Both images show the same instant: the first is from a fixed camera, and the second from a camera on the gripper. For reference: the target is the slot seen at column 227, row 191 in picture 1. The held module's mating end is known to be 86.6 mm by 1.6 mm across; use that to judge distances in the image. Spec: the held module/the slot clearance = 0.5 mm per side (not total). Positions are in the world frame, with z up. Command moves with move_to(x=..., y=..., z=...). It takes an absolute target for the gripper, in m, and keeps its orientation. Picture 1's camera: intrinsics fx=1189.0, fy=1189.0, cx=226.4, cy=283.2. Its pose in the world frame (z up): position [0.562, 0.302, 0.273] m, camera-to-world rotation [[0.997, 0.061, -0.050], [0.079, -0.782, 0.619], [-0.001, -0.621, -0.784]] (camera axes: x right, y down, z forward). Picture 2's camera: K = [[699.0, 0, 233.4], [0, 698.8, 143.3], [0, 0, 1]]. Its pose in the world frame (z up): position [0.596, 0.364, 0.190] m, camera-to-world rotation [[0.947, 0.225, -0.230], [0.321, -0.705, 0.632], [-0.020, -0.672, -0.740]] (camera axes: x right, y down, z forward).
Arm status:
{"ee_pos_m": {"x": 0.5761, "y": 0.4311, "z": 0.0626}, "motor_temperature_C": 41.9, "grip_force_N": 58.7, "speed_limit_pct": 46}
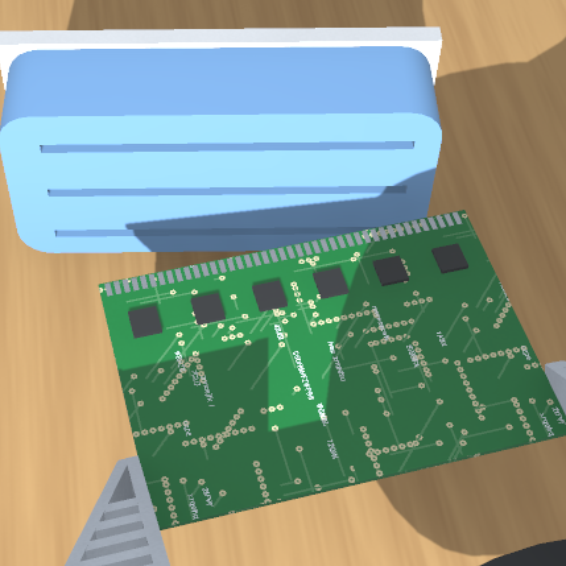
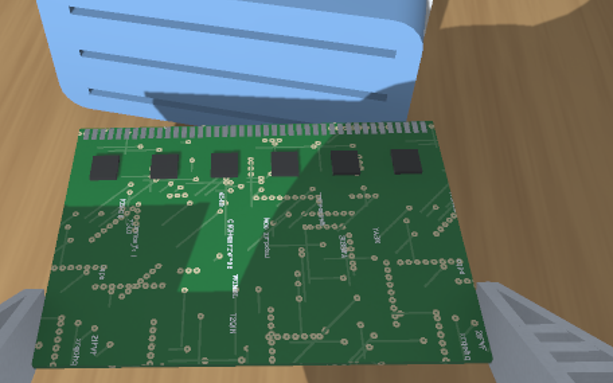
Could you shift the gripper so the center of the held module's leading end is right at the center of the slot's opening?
move_to(x=0.5612, y=0.4530, z=0.0568)
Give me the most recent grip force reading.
58.7 N
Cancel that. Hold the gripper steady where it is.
move_to(x=0.5761, y=0.4311, z=0.0626)
